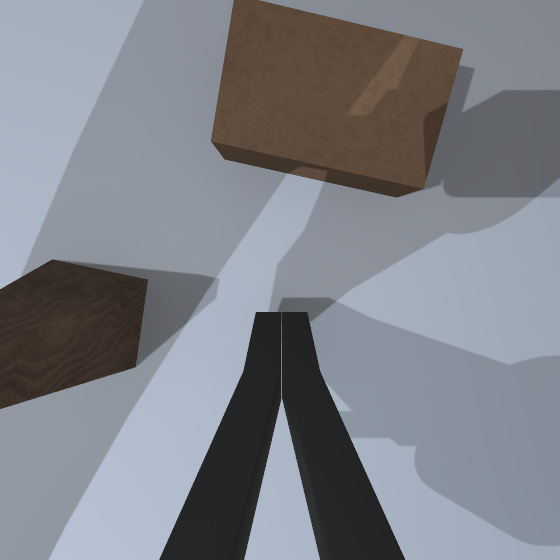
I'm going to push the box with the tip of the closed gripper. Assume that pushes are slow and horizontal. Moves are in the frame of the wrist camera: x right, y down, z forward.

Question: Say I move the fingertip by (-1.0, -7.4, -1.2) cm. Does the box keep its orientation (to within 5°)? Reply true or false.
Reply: false

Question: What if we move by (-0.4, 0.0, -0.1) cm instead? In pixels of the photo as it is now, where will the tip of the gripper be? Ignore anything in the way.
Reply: (270, 327)
